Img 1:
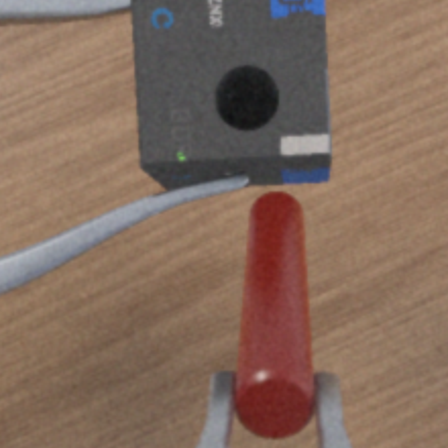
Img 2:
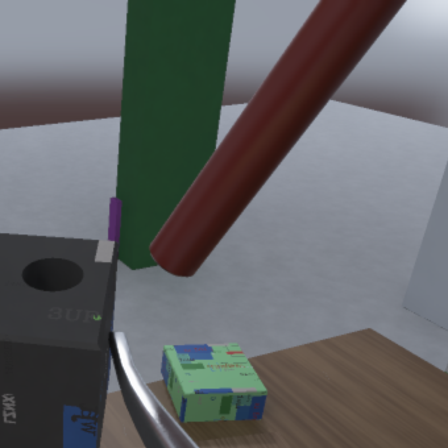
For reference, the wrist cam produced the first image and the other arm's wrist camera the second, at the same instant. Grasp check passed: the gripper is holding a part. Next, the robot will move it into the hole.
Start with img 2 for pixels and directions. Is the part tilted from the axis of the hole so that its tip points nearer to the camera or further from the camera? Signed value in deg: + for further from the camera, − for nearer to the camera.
1
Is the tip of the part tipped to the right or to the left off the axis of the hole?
left
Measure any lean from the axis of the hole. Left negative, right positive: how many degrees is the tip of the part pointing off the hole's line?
-26°
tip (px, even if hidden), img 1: [276, 215]
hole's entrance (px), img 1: [246, 98]
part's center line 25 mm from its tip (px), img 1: [276, 255]
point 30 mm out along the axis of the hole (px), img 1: [238, 68]
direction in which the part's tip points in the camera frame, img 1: [0.01, -0.47, 0.88]
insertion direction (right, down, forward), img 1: [0.04, -0.04, 1.00]
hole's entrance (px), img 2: [52, 274]
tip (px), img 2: [170, 261]
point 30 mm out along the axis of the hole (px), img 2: [52, 165]
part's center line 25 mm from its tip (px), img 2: [228, 182]
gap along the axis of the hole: 3 mm
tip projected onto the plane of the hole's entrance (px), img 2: [169, 271]
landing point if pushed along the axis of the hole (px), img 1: [276, 217]
